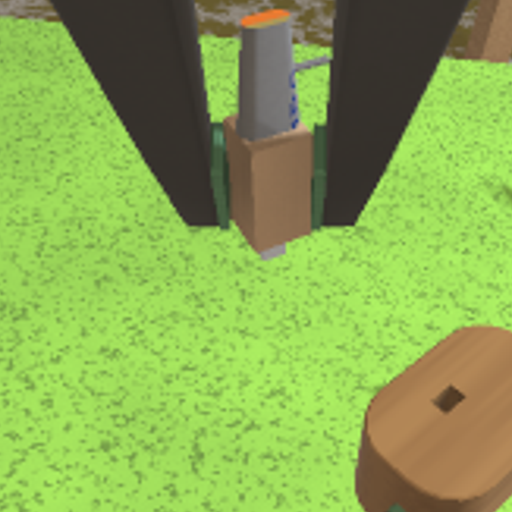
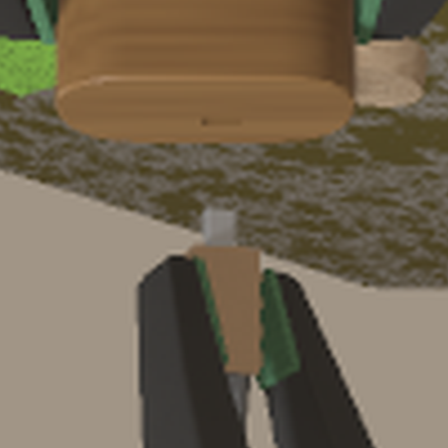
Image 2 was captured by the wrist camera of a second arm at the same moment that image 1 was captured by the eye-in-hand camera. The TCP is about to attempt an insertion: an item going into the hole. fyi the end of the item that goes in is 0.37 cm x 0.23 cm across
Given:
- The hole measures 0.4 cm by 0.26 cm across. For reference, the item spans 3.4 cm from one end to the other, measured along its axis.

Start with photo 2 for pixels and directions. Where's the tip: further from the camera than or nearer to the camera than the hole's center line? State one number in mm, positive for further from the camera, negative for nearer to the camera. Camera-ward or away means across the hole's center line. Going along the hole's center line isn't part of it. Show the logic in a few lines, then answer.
Photo 2: tip at (219, 211), hole at (222, 122)
Photo 1: tip at (271, 253), hole at (448, 399)
Let g be the gap along the axis, d the offset away from photo 2's camera, and s the offset to the right in photo 2
s ≈ -0.3 mm
In photo 2 it looks 11.4 mm out along the axis: 0.95 g + 0.32 d = 11.4
In photo 1 it looks -30.4 mm across the axis (right is positive): -0.9 d - 0.43 s = -30.4
Solving: g = 0.6 mm, d = 33.9 mm
Answer: 33.9
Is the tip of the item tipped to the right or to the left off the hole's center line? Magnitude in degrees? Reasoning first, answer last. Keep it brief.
Tip at (219, 211)
10 mm back along its center line: (219, 287)
If it were straight, that would be at (219, 287)
The difference has a component of 0.0 px to the left
At about 7.84 px/mm, that's 0.0 / 7.84 = 0.0 mm
Its tail end leans asin(0.0 / 10) = 0° that way
Answer: 0°
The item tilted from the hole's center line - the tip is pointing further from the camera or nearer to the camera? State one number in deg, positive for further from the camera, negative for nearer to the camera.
0
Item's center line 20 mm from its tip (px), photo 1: (268, 134)
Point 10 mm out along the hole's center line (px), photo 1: (464, 349)
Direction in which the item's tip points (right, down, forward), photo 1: [-0.01, 0.59, 0.81]
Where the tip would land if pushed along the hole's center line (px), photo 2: (219, 206)
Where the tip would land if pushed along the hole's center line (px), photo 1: (271, 256)
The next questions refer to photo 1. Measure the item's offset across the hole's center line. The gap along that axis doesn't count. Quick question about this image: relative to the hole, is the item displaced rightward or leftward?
It's displaced leftward.
